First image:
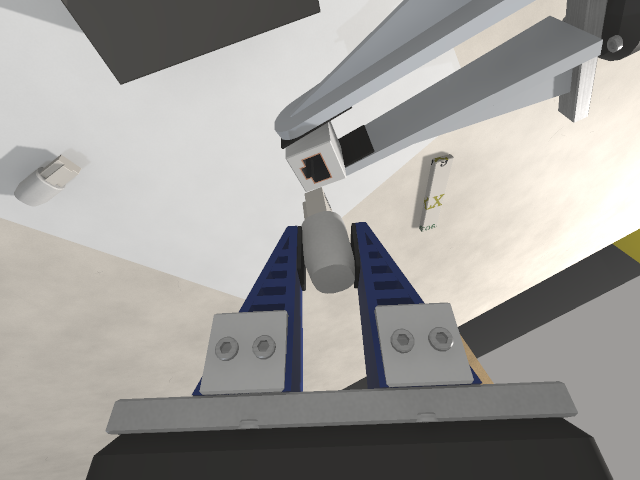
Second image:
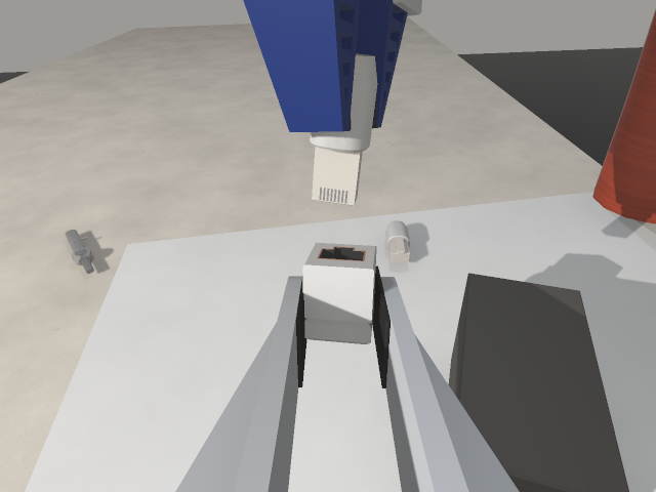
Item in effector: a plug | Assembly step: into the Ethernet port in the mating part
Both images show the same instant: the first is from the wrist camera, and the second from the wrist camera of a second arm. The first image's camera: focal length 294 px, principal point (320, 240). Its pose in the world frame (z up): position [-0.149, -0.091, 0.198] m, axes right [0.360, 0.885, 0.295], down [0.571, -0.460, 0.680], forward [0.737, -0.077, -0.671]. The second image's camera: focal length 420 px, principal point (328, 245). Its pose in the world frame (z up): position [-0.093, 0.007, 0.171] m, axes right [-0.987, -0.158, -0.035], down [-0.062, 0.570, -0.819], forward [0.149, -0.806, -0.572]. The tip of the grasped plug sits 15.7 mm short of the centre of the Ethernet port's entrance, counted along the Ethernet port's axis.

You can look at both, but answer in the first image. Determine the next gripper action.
Swing the plug's rear end 4 deg left and 7 deg to the far side, pivoting on its tip. Roll it 2 deg counterclockwise, as seen from its rear end. Shift the plug 0.5 mm right and 2.8 mm to the near side. Then slide it straight in.
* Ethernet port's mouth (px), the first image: (317, 168)
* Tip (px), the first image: (318, 201)
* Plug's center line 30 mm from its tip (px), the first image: (330, 262)
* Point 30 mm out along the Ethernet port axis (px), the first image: (322, 225)
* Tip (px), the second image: (334, 199)
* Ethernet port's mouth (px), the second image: (342, 254)
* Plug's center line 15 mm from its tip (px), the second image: (339, 144)
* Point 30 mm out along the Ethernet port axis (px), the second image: (344, 147)
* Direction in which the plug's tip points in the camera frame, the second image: [-0.08, 0.89, 0.45]
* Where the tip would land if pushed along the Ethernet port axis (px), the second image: (334, 252)
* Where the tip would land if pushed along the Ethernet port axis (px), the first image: (316, 174)
